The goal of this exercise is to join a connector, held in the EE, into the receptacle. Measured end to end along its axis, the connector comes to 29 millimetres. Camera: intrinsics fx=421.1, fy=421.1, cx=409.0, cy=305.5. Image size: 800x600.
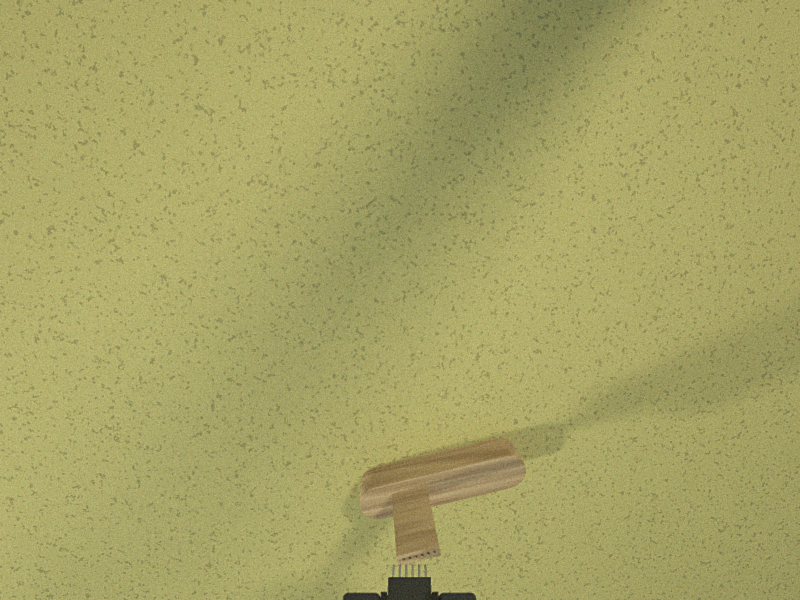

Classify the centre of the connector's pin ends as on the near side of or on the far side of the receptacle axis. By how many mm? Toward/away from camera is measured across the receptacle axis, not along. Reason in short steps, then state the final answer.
Tip at (409, 565), receptacle at (418, 555)
Gap along the axis ≈ 2.0 mm
Pushed straight in, it lands at (409, 561)
Its miss has a component of 3.6 px to the far side
Scale that way ≈ 2.03 px/mm
Offset = 3.6 / 2.03 = 1.8 mm
Answer: 1.8 mm to the far side

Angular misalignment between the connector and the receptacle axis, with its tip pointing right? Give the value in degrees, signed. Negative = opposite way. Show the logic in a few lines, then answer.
Tip at (409, 565)
10 mm back along its center line: (409, 586)
If it were straight, that would be at (411, 587)
The difference has a component of 2.2 px left
At about 2.66 px/mm, that's 2.2 / 2.66 = 0.8 mm
Its tail end leans asin(0.8 / 10) = 5° that way, so its tip points right
Answer: +5

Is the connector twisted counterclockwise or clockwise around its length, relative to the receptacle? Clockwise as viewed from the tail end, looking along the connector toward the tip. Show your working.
Across its tip, its midline runs from (392, 565) to (426, 565)
Matched to the receptacle, that would run from (393, 568) to (425, 562)
So it's rolled about 12° clockwise
Answer: clockwise

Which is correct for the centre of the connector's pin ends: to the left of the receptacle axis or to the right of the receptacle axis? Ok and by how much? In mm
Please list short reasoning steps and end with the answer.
Tip at (409, 565), receptacle at (418, 555)
Gap along the axis ≈ 2.0 mm
Pushed straight in, it lands at (409, 561)
Its miss has a component of 10.3 px left
Scale that way ≈ 2.47 px/mm
Offset = 10.3 / 2.47 = 4.2 mm
Answer: 4.2 mm left

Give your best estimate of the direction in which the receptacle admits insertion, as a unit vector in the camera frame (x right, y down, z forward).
[-0.09, -0.24, 0.97]
